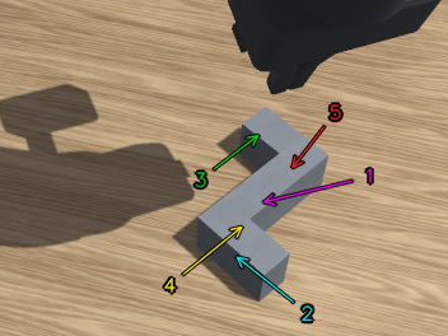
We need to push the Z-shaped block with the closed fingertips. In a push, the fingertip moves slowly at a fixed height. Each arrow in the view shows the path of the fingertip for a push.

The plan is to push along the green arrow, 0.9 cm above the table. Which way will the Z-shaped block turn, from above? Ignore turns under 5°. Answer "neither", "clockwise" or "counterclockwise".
clockwise
